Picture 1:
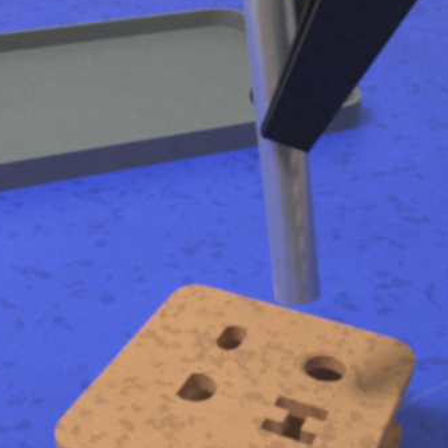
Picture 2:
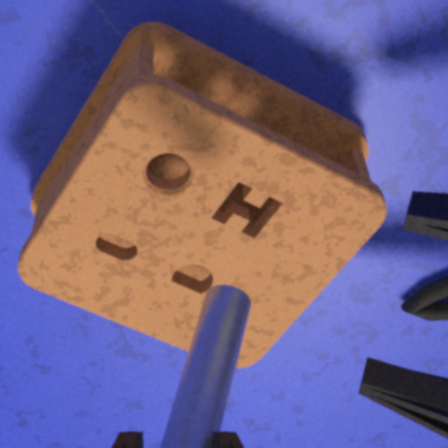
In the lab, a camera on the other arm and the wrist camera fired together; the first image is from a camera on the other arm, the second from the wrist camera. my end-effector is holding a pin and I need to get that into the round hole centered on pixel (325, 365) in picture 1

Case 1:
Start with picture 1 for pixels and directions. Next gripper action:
Tilt the pin's back end 10° to the right and 12° toward the viewer, pivoting on its leading end. Shift the pin 6.3 mm to the right and 12.2 mm away from the viewer. Then slide it straight in.
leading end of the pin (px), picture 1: (298, 296)
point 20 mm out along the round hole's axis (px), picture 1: (335, 283)
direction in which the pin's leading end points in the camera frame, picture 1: [0.13, 0.93, 0.33]
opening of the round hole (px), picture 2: (168, 173)
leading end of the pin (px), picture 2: (228, 300)
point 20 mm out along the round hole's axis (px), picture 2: (167, 242)
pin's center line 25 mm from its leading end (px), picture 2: (194, 425)
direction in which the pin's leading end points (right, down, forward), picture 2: [0.24, -0.65, 0.72]
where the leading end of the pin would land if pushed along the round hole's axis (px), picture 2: (222, 212)
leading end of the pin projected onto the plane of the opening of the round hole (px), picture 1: (289, 402)
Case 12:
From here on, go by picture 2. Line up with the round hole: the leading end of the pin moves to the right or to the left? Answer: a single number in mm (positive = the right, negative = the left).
-10.1
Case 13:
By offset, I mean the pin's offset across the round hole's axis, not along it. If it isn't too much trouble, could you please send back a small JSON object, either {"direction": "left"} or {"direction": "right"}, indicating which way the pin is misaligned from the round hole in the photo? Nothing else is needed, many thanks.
{"direction": "right"}
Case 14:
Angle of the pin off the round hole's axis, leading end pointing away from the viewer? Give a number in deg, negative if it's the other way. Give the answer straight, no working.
-7
